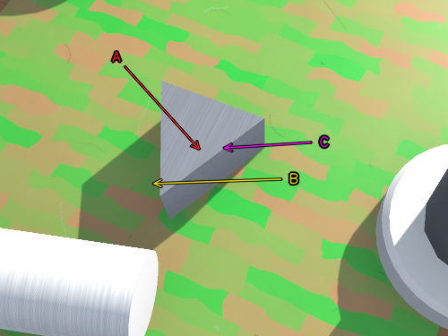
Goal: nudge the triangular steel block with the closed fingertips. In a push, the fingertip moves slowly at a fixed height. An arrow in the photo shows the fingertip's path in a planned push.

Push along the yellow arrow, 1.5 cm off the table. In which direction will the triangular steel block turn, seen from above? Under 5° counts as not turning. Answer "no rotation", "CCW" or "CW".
CW
